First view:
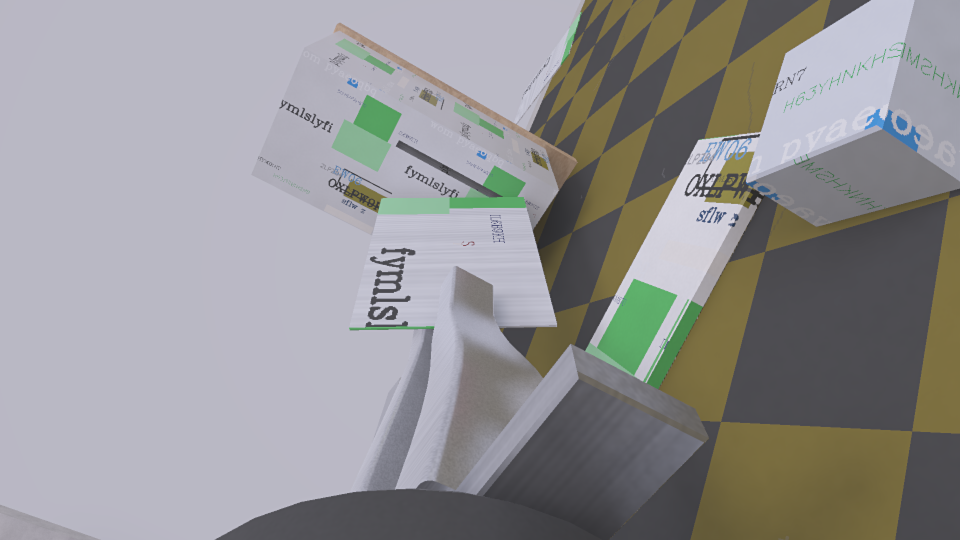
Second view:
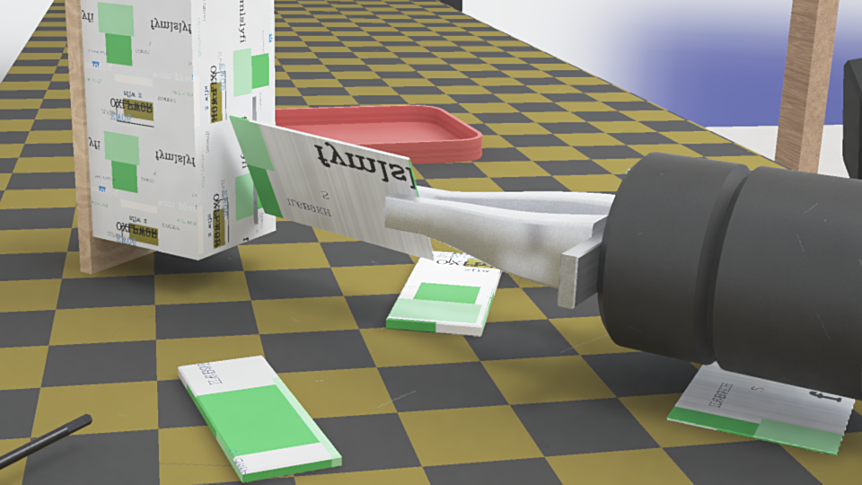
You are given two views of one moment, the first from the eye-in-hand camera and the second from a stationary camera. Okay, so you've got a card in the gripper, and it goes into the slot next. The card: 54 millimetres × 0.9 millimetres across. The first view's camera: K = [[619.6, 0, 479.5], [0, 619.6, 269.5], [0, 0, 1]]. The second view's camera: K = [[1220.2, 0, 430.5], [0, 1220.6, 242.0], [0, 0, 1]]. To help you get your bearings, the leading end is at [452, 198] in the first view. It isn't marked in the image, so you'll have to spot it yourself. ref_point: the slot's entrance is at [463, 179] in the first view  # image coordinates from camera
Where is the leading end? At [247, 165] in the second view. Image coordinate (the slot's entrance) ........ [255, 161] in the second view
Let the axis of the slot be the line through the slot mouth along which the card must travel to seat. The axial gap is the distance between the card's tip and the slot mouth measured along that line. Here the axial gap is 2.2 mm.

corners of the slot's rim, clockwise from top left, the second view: [252, 97], [256, 96], [258, 224], [253, 225]
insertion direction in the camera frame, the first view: [0.01, -0.45, 0.89]
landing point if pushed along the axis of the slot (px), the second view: [243, 165]
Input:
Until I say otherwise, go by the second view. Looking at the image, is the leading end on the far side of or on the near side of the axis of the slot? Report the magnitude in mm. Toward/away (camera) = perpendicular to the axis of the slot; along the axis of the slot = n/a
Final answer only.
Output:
7.7 mm to the near side
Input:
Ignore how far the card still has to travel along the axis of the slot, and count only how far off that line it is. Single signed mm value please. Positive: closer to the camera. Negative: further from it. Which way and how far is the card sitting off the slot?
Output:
7.7
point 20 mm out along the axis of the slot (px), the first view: [461, 197]
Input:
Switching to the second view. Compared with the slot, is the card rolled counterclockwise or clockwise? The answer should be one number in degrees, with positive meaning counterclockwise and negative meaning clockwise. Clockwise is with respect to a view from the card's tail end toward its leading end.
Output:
29.2
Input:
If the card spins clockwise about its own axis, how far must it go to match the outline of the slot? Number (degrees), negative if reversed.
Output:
29.2
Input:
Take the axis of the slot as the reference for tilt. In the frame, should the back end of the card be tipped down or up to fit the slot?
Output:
up
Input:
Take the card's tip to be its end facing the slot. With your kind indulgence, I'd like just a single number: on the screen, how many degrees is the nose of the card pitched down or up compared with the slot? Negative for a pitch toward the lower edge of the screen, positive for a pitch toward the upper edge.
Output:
+3.9°
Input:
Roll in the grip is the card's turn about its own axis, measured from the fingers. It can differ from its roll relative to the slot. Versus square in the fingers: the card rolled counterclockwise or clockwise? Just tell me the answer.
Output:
counterclockwise
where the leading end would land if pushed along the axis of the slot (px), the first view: [453, 196]
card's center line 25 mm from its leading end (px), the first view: [453, 226]
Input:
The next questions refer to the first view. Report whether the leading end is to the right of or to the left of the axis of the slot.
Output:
left
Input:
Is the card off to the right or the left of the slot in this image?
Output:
The left
